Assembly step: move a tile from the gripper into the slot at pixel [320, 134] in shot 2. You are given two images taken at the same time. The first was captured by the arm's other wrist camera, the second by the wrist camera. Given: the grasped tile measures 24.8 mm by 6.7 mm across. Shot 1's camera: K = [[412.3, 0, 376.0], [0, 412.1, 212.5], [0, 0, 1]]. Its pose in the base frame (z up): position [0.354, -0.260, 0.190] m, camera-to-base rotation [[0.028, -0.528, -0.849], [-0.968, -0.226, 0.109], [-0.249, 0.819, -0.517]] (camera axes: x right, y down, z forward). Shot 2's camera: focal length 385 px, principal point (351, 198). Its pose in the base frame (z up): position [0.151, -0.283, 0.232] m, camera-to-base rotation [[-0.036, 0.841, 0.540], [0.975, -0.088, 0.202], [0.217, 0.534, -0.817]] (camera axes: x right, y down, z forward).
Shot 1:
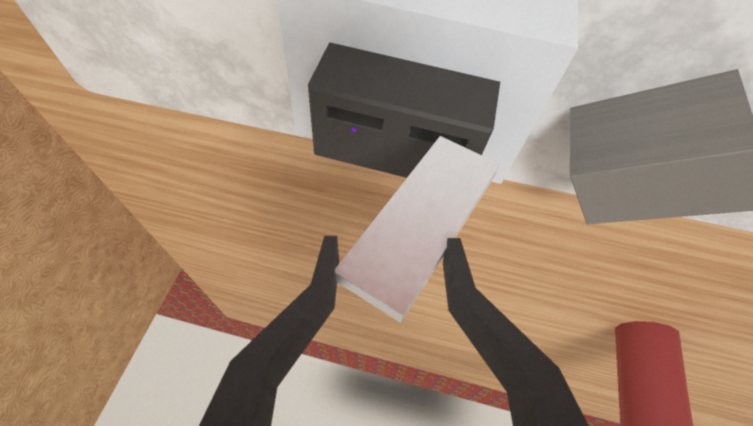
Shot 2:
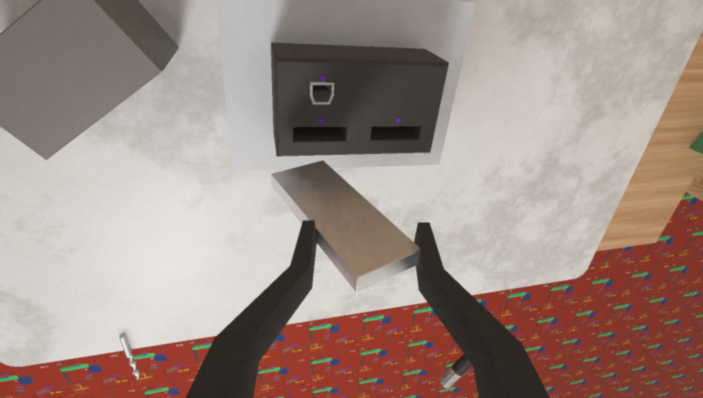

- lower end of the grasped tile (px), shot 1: (467, 155)
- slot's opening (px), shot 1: (438, 139)
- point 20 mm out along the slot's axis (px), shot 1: (429, 175)
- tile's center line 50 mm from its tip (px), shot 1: (399, 251)
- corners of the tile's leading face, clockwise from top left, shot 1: (440, 135), (500, 163), (495, 175), (437, 147)
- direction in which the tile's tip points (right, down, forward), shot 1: [0.55, -0.69, 0.47]
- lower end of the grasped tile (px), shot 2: (297, 173)
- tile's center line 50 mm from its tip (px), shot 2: (358, 237)
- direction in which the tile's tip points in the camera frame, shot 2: [-0.52, -0.49, 0.70]
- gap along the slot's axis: 15.5 mm
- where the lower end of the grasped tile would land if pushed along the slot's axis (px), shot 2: (294, 157)
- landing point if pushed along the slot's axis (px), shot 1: (473, 126)

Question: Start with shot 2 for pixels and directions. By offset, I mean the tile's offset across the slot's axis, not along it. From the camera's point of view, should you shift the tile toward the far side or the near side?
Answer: The near side

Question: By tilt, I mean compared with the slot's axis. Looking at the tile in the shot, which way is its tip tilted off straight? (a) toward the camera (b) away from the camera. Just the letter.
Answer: a

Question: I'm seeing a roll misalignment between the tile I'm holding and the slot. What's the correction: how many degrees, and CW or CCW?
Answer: 4° CW

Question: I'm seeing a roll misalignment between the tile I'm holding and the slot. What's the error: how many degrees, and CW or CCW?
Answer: 4° CCW

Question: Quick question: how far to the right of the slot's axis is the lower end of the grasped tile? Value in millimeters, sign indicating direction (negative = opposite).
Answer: -14.6

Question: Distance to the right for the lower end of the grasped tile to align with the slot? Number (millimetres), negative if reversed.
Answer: 14.6
